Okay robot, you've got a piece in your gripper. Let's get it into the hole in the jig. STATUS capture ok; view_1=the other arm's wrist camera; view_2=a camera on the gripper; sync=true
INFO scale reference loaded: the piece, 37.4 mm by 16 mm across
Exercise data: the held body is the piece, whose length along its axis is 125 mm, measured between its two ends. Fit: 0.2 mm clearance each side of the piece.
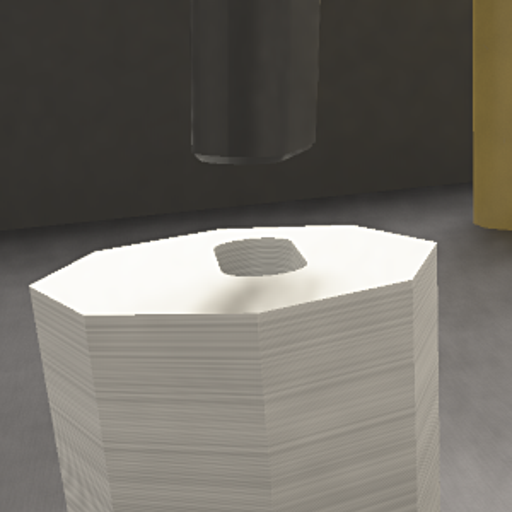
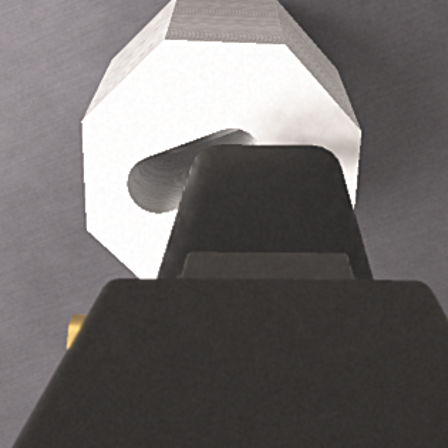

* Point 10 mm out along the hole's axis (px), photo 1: [253, 203]
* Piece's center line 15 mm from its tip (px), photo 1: [258, 59]
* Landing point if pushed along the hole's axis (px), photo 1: [266, 276]
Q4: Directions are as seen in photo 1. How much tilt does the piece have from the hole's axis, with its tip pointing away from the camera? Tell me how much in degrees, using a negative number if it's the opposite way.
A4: -1
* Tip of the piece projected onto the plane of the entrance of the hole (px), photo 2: [264, 148]
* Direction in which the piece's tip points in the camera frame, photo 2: [0.00, -0.40, 0.92]
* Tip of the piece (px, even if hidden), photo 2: [266, 176]
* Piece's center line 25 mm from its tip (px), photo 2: [266, 204]
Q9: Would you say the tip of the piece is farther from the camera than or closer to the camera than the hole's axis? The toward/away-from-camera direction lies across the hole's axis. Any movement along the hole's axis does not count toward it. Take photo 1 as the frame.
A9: Closer
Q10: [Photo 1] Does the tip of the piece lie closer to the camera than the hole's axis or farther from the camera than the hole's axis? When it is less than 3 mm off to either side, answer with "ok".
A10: Closer
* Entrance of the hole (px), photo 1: [258, 255]
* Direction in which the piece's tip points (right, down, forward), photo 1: [-0.01, 0.92, 0.40]
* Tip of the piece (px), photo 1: [257, 153]
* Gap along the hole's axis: 21 mm
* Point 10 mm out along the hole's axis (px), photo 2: [193, 184]
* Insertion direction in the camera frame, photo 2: [-0.03, -0.48, 0.88]
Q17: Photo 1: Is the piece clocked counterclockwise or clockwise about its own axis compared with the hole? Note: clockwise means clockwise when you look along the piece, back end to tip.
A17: Clockwise
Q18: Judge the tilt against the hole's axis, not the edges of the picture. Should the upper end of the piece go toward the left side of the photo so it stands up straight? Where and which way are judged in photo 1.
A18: Yes
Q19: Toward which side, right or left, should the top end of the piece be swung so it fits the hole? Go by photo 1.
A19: left
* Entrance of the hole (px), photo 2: [194, 171]
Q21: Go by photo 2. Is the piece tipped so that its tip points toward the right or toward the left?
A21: Its tip points toward the right.
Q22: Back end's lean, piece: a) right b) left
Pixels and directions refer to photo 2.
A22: b
